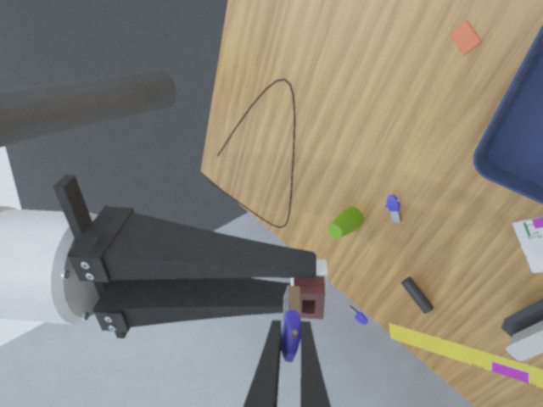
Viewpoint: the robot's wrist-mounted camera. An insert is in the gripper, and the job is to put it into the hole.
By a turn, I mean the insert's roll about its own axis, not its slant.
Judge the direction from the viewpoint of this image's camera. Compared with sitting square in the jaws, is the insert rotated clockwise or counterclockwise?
Clockwise
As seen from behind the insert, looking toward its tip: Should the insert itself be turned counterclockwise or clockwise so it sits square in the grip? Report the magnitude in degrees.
Counterclockwise, 12°
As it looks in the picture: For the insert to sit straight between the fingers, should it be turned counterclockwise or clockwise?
Counterclockwise
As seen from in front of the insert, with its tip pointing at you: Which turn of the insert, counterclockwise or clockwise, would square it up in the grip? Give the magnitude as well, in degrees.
Clockwise, 12°
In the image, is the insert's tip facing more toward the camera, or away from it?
Away
